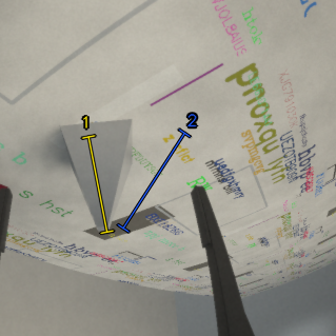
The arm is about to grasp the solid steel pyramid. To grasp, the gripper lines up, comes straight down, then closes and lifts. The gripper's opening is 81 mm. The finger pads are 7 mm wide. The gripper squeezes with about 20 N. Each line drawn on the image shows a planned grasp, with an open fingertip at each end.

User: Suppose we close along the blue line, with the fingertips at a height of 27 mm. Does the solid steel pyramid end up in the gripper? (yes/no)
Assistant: no
